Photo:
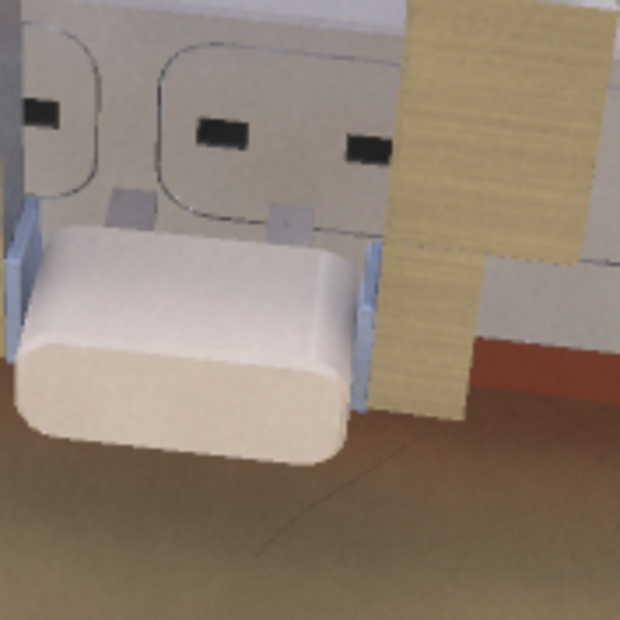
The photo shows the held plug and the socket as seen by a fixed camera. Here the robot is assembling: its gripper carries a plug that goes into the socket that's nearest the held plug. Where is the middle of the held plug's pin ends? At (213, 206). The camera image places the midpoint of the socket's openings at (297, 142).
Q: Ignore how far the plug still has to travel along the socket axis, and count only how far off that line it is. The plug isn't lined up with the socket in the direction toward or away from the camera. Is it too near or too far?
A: Too near
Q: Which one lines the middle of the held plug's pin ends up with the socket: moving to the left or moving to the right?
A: Right
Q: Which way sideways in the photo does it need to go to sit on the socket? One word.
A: right
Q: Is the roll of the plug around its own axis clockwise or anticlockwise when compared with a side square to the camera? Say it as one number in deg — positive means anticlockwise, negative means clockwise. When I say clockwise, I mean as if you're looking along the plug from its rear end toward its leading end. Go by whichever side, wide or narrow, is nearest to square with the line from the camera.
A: 5
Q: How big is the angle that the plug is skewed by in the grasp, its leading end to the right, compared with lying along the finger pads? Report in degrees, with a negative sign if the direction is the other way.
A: -2
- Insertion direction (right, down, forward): [0.16, -0.59, 0.79]
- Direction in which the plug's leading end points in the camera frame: [0.14, -0.57, 0.81]
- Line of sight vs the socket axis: 39°
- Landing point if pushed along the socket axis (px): (232, 111)
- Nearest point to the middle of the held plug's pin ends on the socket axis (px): (280, 238)
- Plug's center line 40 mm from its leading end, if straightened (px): (172, 408)
